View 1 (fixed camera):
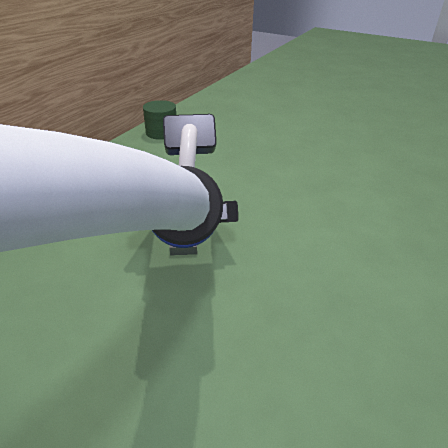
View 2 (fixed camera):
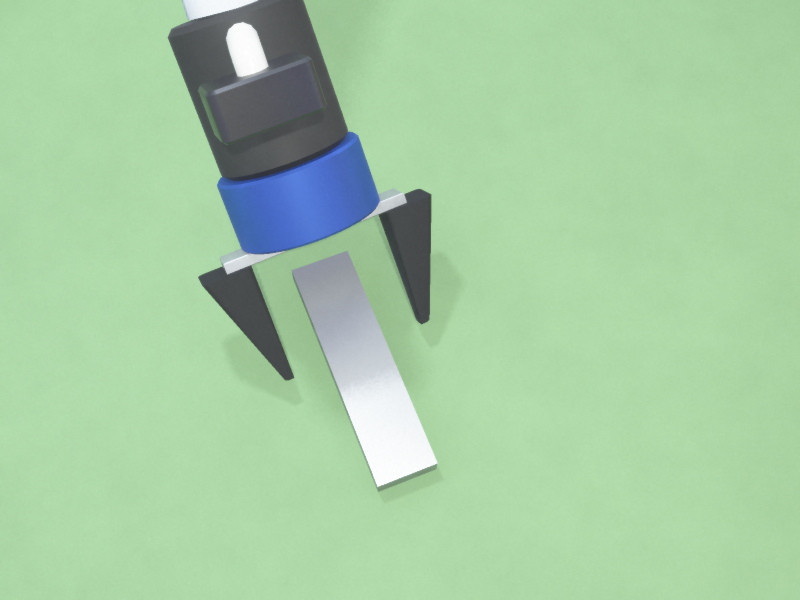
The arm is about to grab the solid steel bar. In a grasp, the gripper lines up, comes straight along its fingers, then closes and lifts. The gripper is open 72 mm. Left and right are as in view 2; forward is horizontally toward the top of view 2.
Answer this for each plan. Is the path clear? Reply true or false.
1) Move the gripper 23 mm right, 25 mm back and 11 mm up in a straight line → true
